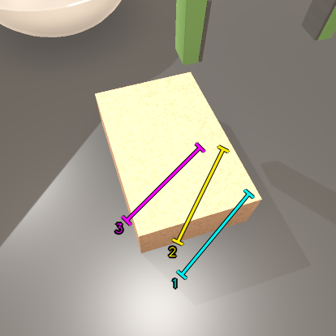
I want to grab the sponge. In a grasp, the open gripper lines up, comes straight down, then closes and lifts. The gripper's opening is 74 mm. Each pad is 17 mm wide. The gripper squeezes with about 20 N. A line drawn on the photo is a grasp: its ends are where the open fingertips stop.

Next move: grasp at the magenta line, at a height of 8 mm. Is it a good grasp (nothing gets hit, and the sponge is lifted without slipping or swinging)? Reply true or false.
false
